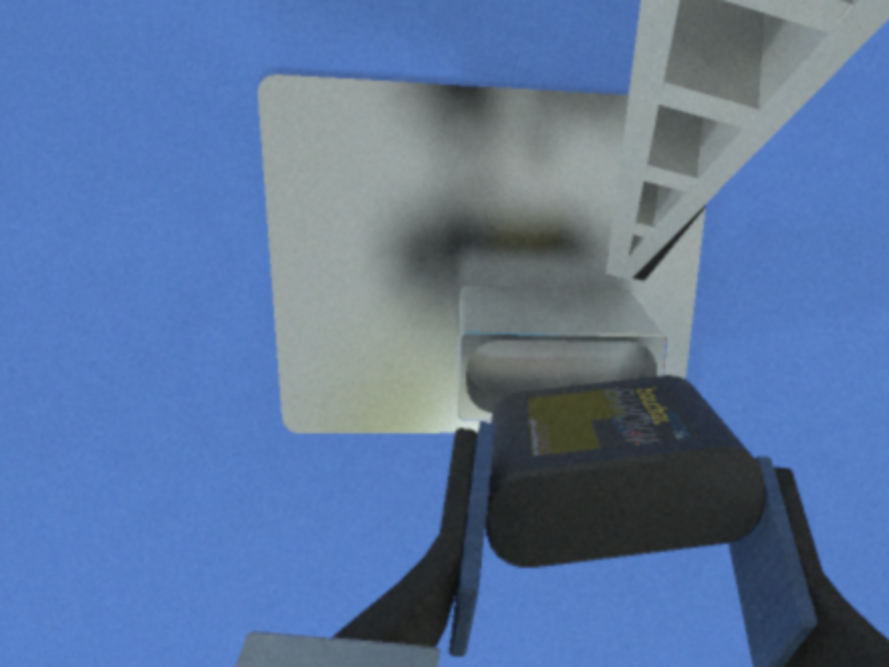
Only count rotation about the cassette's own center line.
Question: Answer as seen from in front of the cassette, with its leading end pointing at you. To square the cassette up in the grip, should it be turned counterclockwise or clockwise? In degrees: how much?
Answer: Counterclockwise, 15°
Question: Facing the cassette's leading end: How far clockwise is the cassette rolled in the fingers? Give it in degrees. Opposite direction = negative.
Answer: 15
